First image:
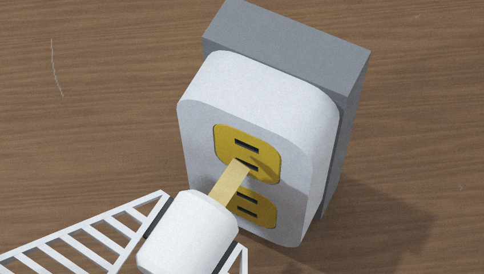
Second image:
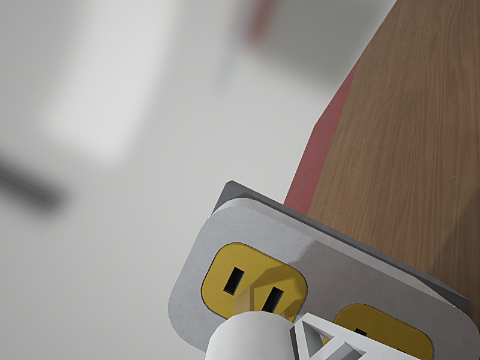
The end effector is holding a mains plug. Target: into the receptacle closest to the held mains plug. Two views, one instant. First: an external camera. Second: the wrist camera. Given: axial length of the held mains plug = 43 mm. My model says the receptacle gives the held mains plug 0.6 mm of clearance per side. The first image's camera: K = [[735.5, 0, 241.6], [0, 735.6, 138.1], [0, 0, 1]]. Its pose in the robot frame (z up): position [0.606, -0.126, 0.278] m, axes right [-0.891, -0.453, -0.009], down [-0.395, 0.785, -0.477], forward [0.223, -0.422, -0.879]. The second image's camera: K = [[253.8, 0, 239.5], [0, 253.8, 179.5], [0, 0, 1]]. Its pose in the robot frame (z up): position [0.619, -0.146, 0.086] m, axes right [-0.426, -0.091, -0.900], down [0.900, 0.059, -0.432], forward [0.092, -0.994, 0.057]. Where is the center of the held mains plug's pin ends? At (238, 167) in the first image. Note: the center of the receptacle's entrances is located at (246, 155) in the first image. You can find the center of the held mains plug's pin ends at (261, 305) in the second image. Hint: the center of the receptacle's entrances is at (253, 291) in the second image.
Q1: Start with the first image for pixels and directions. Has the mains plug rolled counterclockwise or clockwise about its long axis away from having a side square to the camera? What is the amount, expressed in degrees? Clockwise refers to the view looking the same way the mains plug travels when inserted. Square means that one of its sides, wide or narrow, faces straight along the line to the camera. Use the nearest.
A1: clockwise, 1°
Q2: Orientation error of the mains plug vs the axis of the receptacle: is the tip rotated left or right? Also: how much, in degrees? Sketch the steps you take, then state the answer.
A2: Tip at (238, 167)
30 mm back along its center line: (185, 246)
If it were straight, that would be at (192, 248)
The difference has a component of 7.3 px left
At about 3.32 px/mm, that's 7.3 / 3.32 = 2.2 mm
Its back end leans asin(2.2 / 30) = 4° that way, so its tip points right
Final answer: right, 4°
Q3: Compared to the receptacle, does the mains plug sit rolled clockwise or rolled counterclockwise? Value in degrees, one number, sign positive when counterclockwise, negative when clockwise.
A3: -16
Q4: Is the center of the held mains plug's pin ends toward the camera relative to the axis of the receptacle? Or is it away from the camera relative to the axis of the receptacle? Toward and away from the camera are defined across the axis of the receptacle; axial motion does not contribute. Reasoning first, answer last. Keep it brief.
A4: The first image: tip at (238, 167), receptacle at (246, 155)
The second image: tip at (261, 305), receptacle at (253, 291)
Let g be the gap along the axis, d the offset away from the first image's camera, and s the offset to the right in the first image
s ≈ -0.4 mm
In the first image it looks 4.6 mm out along the axis: 0.91 g + 0.41 d = 4.6
In the second image it looks 2.6 mm across the axis (right is positive): 0.83 d + 0.56 s = 2.6
Solving: g = 3.5 mm, d = 3.4 mm
Final answer: away
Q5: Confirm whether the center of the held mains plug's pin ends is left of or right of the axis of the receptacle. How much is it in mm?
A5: left, 0.4 mm
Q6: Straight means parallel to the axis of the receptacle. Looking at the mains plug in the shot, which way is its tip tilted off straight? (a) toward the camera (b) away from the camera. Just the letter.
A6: a
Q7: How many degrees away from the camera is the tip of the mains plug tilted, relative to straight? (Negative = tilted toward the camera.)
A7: -7°
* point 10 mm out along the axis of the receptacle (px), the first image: (232, 181)
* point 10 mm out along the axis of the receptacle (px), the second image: (251, 310)
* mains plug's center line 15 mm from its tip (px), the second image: (264, 351)
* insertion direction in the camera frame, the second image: [0.09, -0.06, 0.99]
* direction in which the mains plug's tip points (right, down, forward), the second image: [0.04, -0.19, 0.98]
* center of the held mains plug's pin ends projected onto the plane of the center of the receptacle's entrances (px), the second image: (261, 299)
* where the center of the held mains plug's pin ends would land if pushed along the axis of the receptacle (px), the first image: (243, 158)
